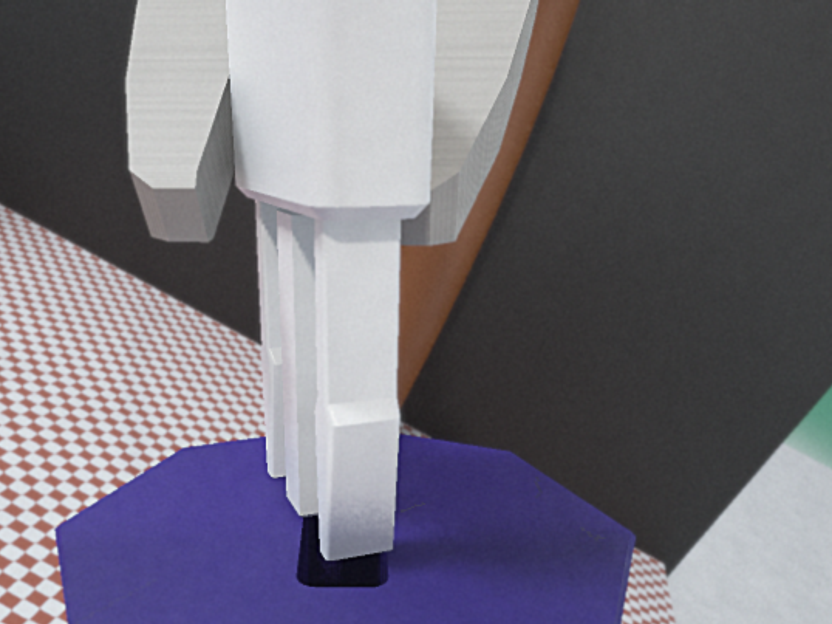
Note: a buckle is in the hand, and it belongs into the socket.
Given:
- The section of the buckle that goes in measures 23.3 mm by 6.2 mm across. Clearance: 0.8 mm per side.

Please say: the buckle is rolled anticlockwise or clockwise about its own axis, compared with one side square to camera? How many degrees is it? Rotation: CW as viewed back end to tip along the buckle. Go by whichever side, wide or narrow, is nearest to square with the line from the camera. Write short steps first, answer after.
Across its tip, its midline runs from [293, 510] to [353, 500]
Square to the camera, that would run from [292, 505] to [355, 504]
So it's rolled about 18° anticlockwise
=> 18° anticlockwise
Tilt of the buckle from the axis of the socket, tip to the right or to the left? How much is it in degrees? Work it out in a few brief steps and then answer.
Tip at [323, 505]
30 mm back along its center line: [318, 179]
If it were straight, that would be at [323, 179]
The difference has a component of 4.9 px to the left
At about 12.11 px/mm, that's 4.9 / 12.11 = 0.4 mm
Its back end leans asin(0.4 / 30) = 1° that way, so its tip points to the right
=> 1° right
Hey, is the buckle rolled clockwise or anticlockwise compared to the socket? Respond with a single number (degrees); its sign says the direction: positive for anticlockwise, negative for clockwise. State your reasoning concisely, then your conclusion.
Across its tip, its midline runs from [293, 510] to [353, 500]
Matched to the socket, that would run from [292, 505] to [355, 505]
So it's rolled about 20° anticlockwise
=> 20
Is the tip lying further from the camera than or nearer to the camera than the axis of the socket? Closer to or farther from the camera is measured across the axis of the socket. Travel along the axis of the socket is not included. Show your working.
Tip at [323, 505], socket at [343, 516]
Gap along the axis ≈ 0.4 mm
Pushed straight in, it lands at [323, 508]
Its miss has a component of 7.7 px further from the camera
Scale that way ≈ 4.76 px/mm
Offset = 7.7 / 4.76 = 1.6 mm
=> Further
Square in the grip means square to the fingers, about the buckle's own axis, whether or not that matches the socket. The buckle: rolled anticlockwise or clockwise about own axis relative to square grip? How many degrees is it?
26° anticlockwise
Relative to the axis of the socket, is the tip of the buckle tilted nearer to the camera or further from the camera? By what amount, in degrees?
1° nearer
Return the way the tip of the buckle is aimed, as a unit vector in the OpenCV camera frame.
[0.00, 0.92, 0.39]
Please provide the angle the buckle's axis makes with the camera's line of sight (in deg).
64
